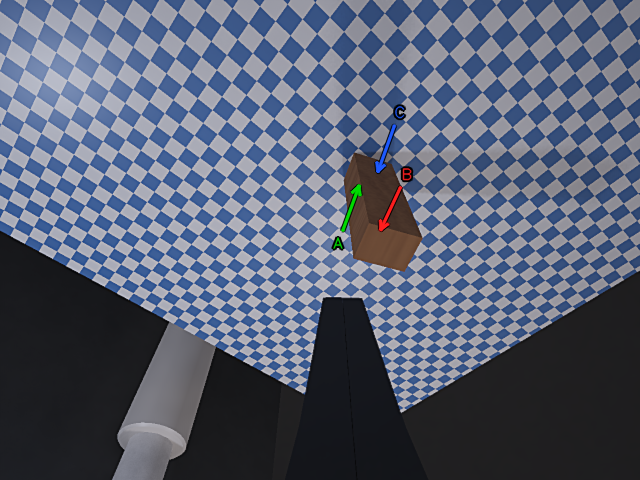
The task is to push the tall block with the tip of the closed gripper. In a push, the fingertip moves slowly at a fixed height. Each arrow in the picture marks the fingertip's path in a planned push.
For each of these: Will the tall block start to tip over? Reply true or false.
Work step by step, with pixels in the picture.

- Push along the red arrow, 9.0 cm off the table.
Center of mass: (375, 203)
Path: (400, 187) to (380, 229)
The push is 9.0 cm up, and the edge of the base is 1.3 cm past the center of mass.
Tipping takes table friction over about 0.1, and most tables have more.
Answer: true
